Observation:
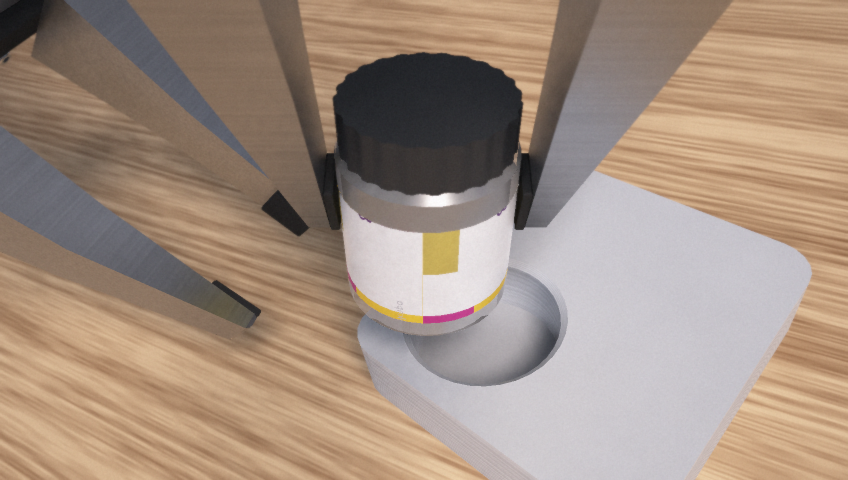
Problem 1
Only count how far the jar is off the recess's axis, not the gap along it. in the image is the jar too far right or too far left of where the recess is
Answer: too far left

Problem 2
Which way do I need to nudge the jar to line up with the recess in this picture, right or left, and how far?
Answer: Right, 14.9 mm

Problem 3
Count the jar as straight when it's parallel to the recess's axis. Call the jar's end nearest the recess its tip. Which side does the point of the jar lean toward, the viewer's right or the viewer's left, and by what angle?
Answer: The viewer's left, 8°

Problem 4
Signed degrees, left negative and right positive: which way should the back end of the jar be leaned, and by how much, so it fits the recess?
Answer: -8°

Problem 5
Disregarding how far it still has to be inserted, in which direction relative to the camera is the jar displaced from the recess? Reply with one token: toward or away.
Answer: away
